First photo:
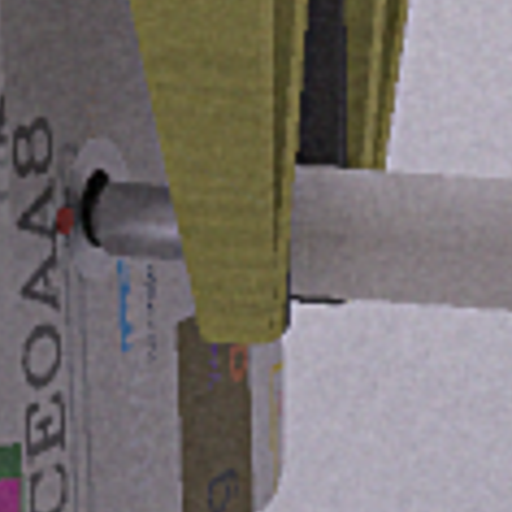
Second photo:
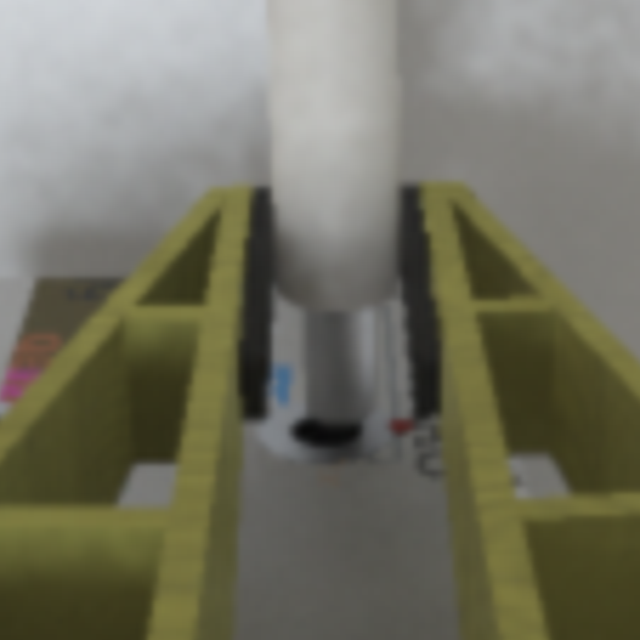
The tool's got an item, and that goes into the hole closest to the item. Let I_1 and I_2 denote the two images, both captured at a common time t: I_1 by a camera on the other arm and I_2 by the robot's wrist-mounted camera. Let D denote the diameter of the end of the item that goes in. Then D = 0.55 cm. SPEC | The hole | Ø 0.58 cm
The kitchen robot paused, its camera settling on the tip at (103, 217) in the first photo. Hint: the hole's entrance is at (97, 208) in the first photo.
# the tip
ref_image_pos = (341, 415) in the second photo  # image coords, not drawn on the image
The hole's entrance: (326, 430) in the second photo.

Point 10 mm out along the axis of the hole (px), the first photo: (221, 216)
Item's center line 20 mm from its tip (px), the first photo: (355, 234)
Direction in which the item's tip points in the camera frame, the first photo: [-0.96, -0.09, 0.27]
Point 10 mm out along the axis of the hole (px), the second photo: (323, 314)
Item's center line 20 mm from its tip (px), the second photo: (335, 175)
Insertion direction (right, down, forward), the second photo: [0.02, 0.96, 0.26]
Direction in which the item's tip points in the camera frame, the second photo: [0.02, 0.96, 0.26]
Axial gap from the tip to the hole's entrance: 1 mm
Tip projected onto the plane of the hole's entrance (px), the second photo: (341, 427)
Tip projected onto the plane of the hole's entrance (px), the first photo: (90, 216)
